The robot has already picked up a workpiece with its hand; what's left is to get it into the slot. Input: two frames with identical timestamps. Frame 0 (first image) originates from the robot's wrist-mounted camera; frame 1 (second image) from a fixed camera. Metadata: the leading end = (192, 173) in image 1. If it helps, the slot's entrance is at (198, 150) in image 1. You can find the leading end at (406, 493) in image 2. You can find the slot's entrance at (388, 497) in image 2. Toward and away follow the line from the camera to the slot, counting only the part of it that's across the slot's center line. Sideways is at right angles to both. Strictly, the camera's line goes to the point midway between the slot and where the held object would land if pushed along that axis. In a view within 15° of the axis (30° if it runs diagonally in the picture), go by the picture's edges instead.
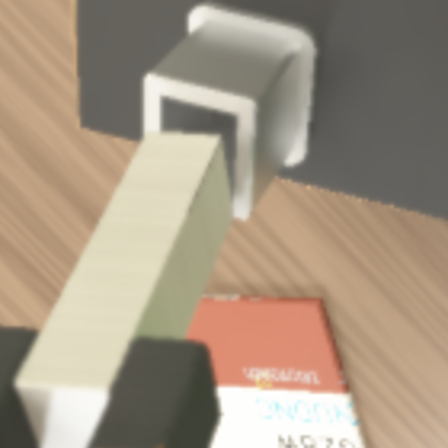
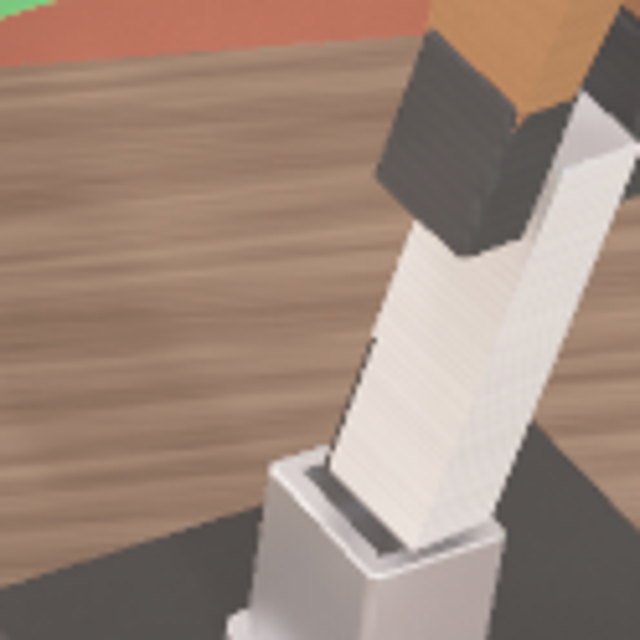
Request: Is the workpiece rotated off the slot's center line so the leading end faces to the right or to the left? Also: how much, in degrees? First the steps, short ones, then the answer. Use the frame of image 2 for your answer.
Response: Leading end at (406, 493)
30 mm back along its center line: (490, 278)
If it were straight, that would be at (445, 263)
The difference has a component of 46.6 px to the right
At about 10.2 px/mm, that's 46.6 / 10.2 = 4.6 mm
Its rear end leans asin(4.6 / 30) = 9° that way, so its leading end points to the left
Answer: 9° left
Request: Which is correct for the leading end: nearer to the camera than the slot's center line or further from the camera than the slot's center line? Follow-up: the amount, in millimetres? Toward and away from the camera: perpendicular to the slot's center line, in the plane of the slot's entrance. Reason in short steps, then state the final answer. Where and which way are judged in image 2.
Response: Image 2: leading end at (406, 493), slot at (388, 497)
Image 1: leading end at (192, 173), slot at (198, 150)
Let g be the gap along the axis, d the offset away from image 2's camera, and s the offset to the right in image 2
s ≈ 1.7 mm
In image 2 it looks 0.8 mm out along the axis: 0.77 g + 0.64 d = 0.8
In image 1 it looks 3.1 mm out along the axis: 0.57 g - 0.81 d + 0.12 s = 3.1
Solving: g = 2.5 mm, d = -1.8 mm
Answer: 1.8 mm nearer
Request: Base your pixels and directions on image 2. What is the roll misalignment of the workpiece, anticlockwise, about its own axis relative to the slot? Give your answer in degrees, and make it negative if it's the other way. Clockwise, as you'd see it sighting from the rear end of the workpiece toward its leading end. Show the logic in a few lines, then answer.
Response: Across its leading end, its midline runs from (361, 449) to (450, 537)
Matched to the slot, that would run from (370, 446) to (442, 540)
So it's rolled about 9° anticlockwise
Answer: 9
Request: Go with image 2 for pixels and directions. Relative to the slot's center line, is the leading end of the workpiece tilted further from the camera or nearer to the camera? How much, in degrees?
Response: 1° further
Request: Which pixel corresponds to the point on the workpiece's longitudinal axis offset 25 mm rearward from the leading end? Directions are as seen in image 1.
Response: (142, 281)
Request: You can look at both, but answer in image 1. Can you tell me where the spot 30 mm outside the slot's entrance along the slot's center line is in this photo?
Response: (113, 254)
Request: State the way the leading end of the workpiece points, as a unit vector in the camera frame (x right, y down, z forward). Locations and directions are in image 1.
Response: [0.09, -0.71, 0.70]
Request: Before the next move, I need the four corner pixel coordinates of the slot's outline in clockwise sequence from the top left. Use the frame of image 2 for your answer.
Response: (300, 469), (395, 439), (476, 525), (380, 557)
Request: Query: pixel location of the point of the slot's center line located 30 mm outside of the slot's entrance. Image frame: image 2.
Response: (426, 269)
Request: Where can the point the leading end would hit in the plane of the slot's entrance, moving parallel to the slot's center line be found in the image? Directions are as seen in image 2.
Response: (403, 511)
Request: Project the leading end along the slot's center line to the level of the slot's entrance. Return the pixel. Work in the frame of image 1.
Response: (198, 165)
